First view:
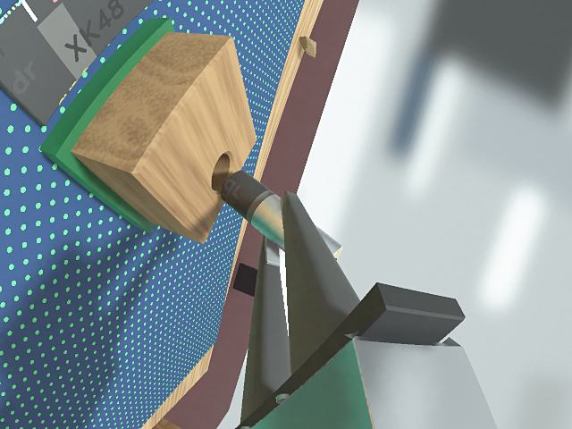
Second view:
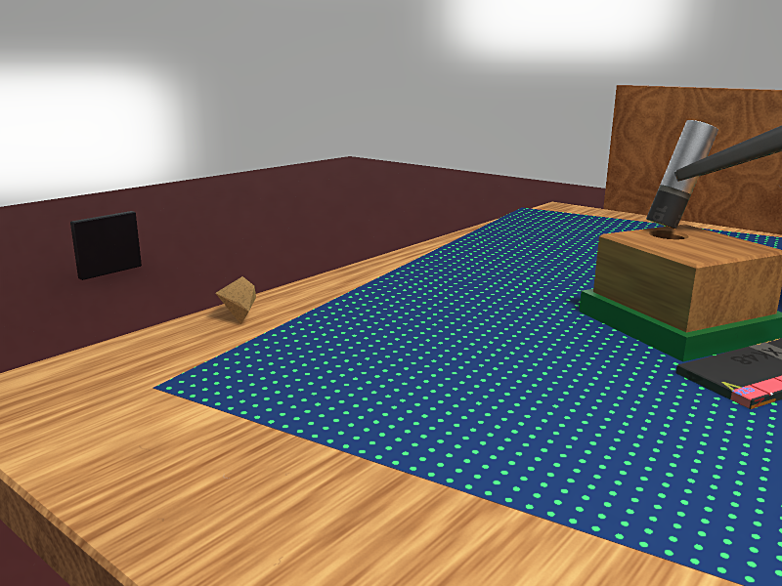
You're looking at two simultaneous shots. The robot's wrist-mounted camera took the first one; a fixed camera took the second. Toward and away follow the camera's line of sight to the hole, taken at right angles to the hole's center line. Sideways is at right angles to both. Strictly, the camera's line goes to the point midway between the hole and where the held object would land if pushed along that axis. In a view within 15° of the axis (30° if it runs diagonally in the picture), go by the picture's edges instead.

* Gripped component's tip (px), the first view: (233, 185)
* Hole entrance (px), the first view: (223, 173)
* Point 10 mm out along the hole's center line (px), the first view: (238, 177)
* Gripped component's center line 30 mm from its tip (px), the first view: (271, 216)
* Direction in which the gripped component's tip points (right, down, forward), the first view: [-0.76, -0.59, 0.28]
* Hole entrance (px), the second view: (668, 234)
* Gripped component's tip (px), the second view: (660, 224)
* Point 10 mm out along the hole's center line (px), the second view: (670, 220)
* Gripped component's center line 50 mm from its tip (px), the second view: (690, 153)
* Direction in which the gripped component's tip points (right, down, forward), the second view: [-0.33, 0.93, 0.18]
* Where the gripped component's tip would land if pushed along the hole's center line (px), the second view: (659, 231)
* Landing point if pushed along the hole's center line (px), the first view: (226, 182)
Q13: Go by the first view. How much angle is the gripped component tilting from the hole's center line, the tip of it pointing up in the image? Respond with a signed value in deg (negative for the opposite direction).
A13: 18
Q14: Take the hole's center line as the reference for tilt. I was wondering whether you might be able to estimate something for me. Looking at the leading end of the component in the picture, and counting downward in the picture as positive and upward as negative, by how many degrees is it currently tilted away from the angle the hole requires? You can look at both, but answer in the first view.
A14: -18°
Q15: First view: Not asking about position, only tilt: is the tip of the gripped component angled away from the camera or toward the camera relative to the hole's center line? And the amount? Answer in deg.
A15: Away, 9°
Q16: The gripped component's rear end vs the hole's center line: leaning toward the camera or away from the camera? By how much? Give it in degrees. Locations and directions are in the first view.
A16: Toward, 9°
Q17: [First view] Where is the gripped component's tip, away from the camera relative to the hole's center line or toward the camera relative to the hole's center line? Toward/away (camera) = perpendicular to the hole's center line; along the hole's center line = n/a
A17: Away
